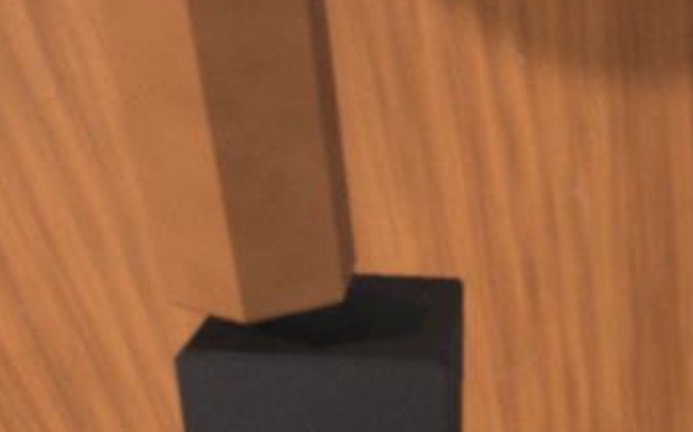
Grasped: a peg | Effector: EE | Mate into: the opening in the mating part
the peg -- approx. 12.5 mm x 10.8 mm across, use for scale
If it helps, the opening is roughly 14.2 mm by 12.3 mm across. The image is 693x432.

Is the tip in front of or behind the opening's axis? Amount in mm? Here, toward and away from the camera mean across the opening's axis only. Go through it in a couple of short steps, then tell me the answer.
Tip at (265, 286), opening at (334, 310)
Gap along the axis ≈ 3.0 mm
Pushed straight in, it lands at (269, 332)
Its miss has a component of 20.9 px toward the viewer
Scale that way ≈ 4.88 px/mm
Offset = 20.9 / 4.88 = 4.3 mm
Final answer: In front, 4.3 mm

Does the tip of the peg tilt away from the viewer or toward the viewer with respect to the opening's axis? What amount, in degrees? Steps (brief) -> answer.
If it were straight, the peg would be seen about 73° from end-on
It's seen about 69° from end-on
Its tail end leans 73 - 69 = 4° toward the viewer, so its tip points away from the viewer
Final answer: Away, 4 degrees

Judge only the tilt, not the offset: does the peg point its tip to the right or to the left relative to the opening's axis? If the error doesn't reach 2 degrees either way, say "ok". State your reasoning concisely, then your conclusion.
Tip at (265, 286)
10 mm back along its center line: (237, 122)
If it were straight, that would be at (251, 119)
The difference has a component of 13.4 px to the left
At about 17.73 px/mm, that's 13.4 / 17.73 = 0.8 mm
Its tail end leans asin(0.8 / 10) = 5° that way, so its tip points to the right
Final answer: Right

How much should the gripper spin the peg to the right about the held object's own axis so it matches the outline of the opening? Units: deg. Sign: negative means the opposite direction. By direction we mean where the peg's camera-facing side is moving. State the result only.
-1

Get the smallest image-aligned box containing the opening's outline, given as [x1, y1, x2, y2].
[234, 281, 427, 343]

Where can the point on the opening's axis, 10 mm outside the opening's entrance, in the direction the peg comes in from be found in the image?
(325, 158)
